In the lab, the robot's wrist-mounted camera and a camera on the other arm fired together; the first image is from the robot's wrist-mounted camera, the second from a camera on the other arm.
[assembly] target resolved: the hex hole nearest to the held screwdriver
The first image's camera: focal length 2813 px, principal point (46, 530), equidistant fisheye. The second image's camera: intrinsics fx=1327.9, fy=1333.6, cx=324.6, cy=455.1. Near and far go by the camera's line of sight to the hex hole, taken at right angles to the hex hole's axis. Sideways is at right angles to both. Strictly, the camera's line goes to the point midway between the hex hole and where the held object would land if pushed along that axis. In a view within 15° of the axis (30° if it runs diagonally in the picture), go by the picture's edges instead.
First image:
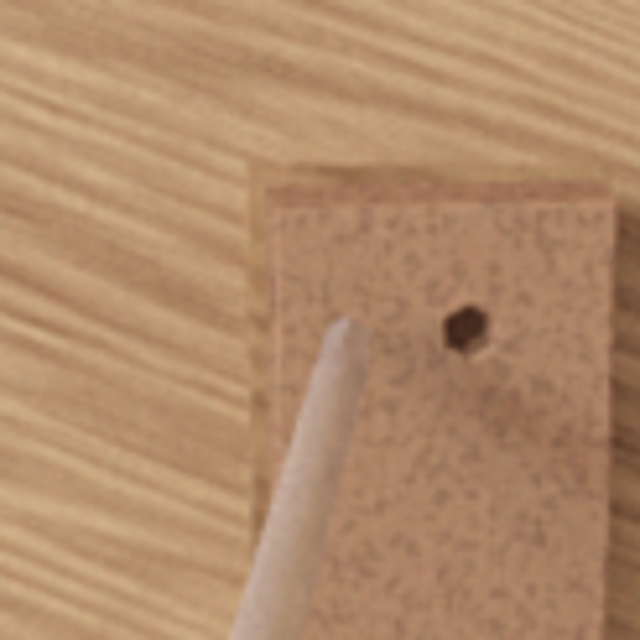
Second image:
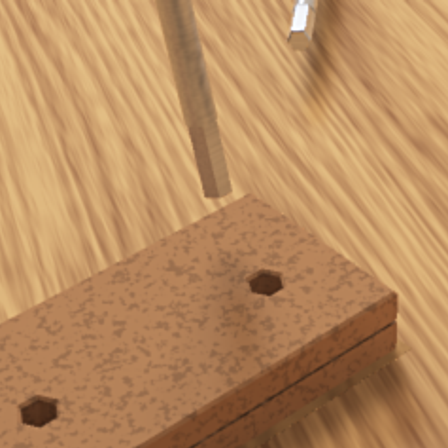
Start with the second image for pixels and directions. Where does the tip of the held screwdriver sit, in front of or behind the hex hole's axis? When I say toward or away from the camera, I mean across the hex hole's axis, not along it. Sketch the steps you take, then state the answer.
The second image: tip at (218, 192), hex hole at (265, 282)
The first image: tip at (350, 338), hex hole at (470, 332)
Let g be the gap along the axis, d the offset away from the second image's camera, and s the offset to the right in the second image
s ≈ -5.2 mm
In the second image it looks 11.6 mm out along the axis: 0.77 g + 0.63 d + 0.01 s = 11.6
In the first image it looks -4.5 mm out along the axis: 0.29 g - 0.88 d - 0.38 s = -4.5
Solving: g = 7.2 mm, d = 9.7 mm
=> Behind
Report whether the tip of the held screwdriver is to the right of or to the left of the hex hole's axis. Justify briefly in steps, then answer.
Tip at (218, 192), hex hole at (265, 282)
Gap along the axis ≈ 7.1 mm
Pushed straight in, it lands at (222, 237)
Its miss has a component of 40.2 px to the left
Scale that way ≈ 7.78 px/mm
Offset = 40.2 / 7.78 = 5.2 mm
=> Left
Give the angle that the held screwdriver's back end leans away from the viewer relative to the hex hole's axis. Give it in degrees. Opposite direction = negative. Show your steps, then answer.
Tip at (218, 192)
20 mm back along its center line: (182, 41)
If it were straight, that would be at (205, 49)
The difference has a component of 11.6 px away from the viewer
At about 4.42 px/mm, that's 11.6 / 4.42 = 2.6 mm
Its back end leans asin(2.6 / 20) = 7° that way, so its tip points toward the viewer
=> 7
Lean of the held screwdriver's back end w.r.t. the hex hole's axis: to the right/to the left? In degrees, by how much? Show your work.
Tip at (218, 192)
20 mm back along its center line: (182, 41)
If it were straight, that would be at (205, 49)
The difference has a component of 22.4 px to the left
At about 8.57 px/mm, that's 22.4 / 8.57 = 2.6 mm
Its back end leans asin(2.6 / 20) = 7° that way, so its tip points to the right
=> Left, 7°
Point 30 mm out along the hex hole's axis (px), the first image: (529, 433)
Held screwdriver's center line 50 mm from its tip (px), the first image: (290, 552)
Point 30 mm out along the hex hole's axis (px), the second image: (252, 68)
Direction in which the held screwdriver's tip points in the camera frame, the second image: [0.16, 0.76, 0.63]
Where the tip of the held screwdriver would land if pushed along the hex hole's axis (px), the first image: (341, 317)
